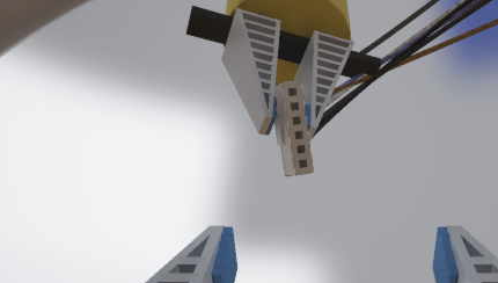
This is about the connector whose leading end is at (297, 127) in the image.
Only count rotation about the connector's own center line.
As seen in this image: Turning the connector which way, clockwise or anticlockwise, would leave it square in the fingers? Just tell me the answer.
Clockwise
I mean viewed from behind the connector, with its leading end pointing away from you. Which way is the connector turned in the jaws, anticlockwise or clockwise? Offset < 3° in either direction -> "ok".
Clockwise
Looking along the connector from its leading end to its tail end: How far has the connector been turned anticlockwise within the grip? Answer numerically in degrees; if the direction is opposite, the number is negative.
20
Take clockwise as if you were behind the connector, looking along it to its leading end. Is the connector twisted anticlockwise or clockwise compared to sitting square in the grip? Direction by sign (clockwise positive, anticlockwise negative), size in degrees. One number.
20
